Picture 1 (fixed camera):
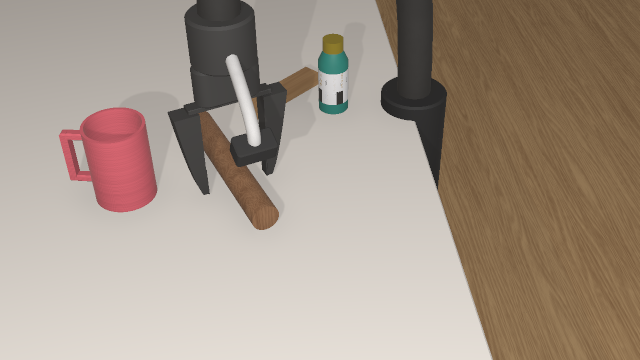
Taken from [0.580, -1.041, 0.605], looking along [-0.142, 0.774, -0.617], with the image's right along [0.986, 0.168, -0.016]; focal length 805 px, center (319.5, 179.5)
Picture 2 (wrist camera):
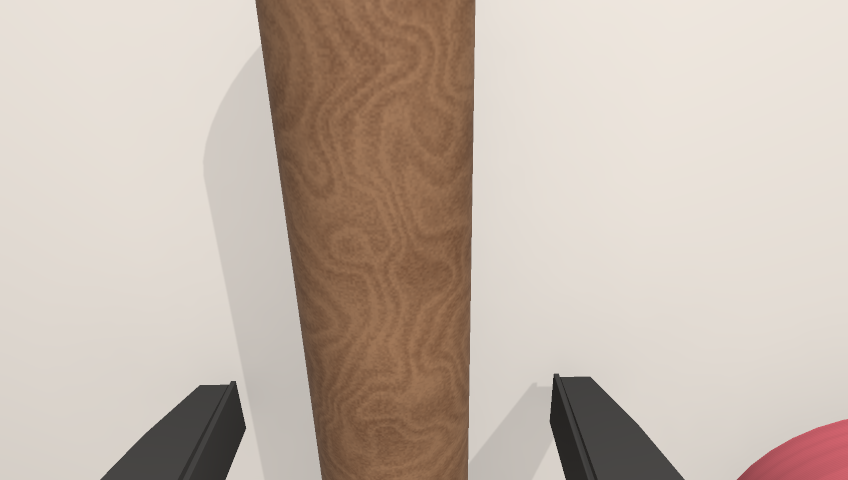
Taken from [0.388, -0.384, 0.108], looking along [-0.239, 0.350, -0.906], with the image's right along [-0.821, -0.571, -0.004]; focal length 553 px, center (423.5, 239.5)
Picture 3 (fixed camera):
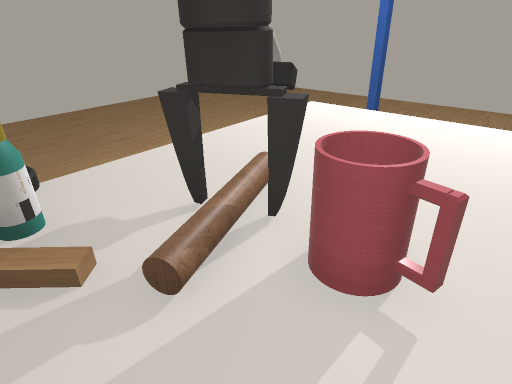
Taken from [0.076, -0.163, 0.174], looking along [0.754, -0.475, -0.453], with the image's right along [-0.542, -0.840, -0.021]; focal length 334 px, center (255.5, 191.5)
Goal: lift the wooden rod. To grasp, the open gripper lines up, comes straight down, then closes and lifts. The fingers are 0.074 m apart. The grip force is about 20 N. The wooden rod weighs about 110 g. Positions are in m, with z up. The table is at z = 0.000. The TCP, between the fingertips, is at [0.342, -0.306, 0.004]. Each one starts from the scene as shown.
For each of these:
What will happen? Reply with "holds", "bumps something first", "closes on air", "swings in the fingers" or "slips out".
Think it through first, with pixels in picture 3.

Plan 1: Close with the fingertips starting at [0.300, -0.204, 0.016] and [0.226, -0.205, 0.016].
Open fingertips: [148, 252] and [186, 313]
Their height above the table: 0.016 m
Way in: clear.
The fingers overlap it by 0.017 m from their tips.
They meet a corner or a slope.
That's too steep for friction to hold.
Answer: slips out

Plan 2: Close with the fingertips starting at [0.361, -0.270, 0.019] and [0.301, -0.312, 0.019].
Open fingertips: [195, 196] and [263, 209]
Their height above the table: 0.019 m
Way in: clear.
The fingers overlap it by 0.014 m from their tips.
Width at the pads: 0.032 m
Once gripped, the pads press on it about 5° from head-on.
Weight: about 110 g
Center of mass: [228, 204], 0.001 m horizontally from the middle of where it's gripped
The pads can hold that.
Answer: holds

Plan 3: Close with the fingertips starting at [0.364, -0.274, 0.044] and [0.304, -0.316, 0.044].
Open fingertips: [195, 172] and [265, 182]
Their height above the table: 0.044 m
Way in: clear.
Between the pads: nothing. They close 0.011 m short of it.
Answer: closes on air

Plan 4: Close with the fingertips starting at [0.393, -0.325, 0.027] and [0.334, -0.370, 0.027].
Open fingertips: [227, 167] and [290, 174]
Their height above the table: 0.027 m
Way in: clear.
The fingers overlap it by 0.006 m from their tips.
They meet a corner or a slope.
That's too steep for friction to hold.
Answer: slips out

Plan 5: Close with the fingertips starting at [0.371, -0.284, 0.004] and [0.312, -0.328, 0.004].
Open fingertips: [204, 201] and [270, 212]
Their height above the table: 0.004 m
Way in: clear.
The fingers overlap it by 0.028 m from their tips.
Width at the pads: 0.032 m
Once gripped, the pads press on it head-on.
Weight: about 110 g
Center of mass: [228, 204], 0.018 m horizontally from the middle of where it's gripped
The pads can hold that.
Answer: holds
